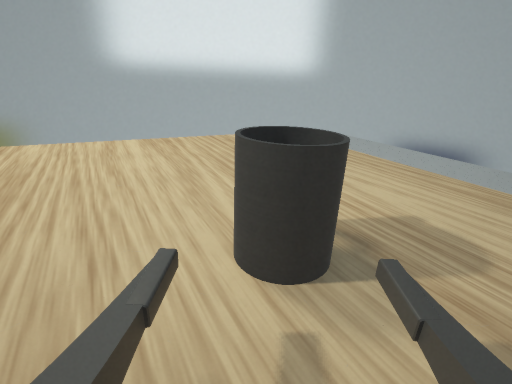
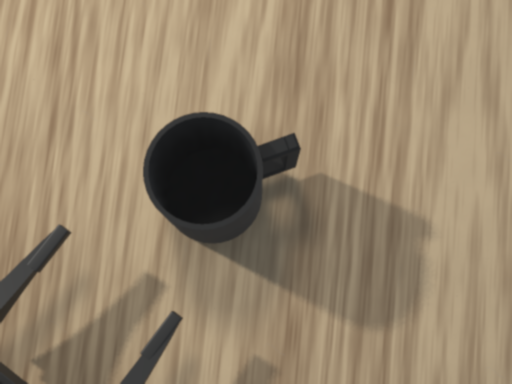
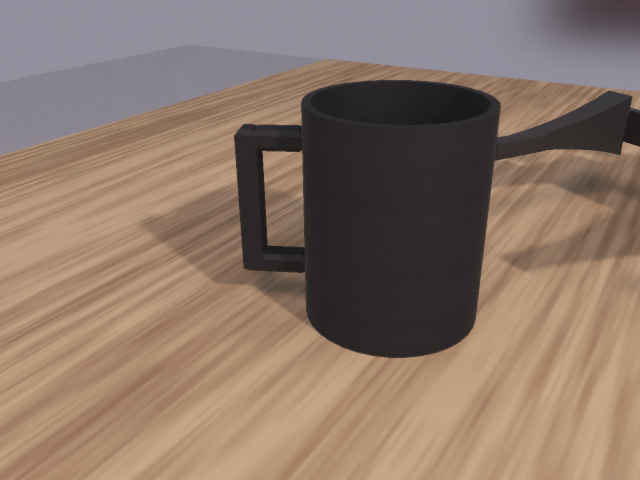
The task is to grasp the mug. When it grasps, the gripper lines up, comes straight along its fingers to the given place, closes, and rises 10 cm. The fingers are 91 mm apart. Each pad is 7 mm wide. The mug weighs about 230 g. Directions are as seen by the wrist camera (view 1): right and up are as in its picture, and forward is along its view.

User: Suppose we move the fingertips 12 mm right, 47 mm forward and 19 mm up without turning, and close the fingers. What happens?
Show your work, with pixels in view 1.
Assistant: Open fingertips: (218, 210) and (363, 217)
Their height above the table: 52 mm
Way in: clear.
The fingers overlap it by 3 mm from their tips.
They meet a corner or a slope.
That's too steep for friction to hold.
Answer: It slips out as the fingers close.
